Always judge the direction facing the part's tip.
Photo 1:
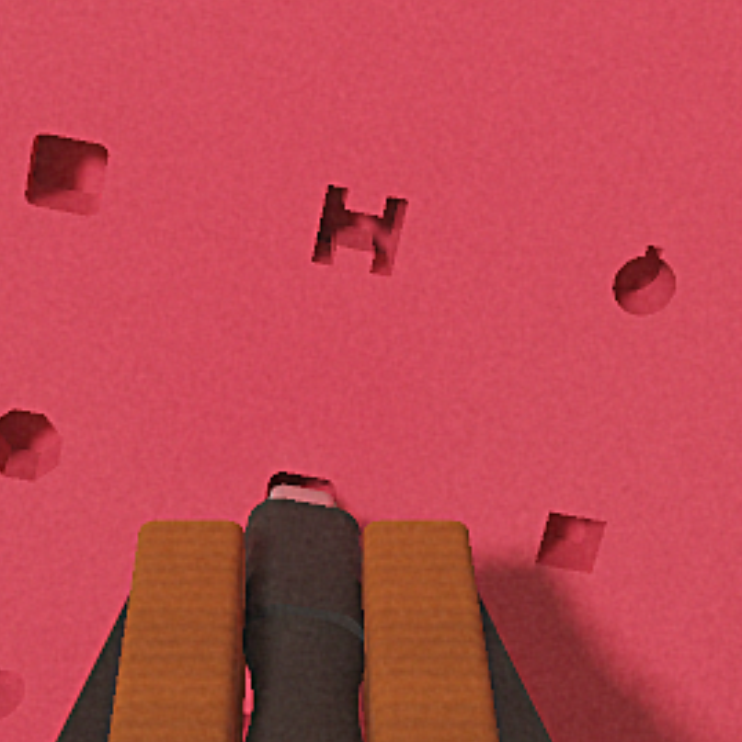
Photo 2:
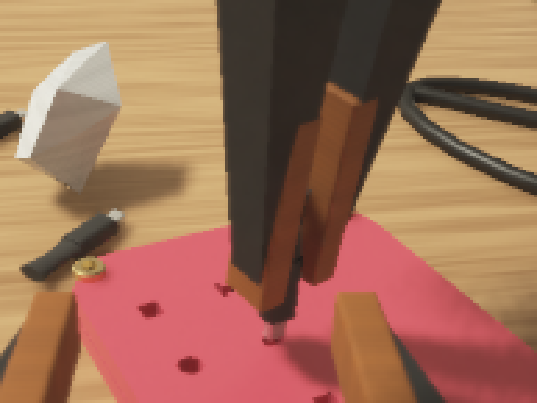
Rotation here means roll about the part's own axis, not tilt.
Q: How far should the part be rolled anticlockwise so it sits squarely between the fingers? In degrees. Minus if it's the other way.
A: -12
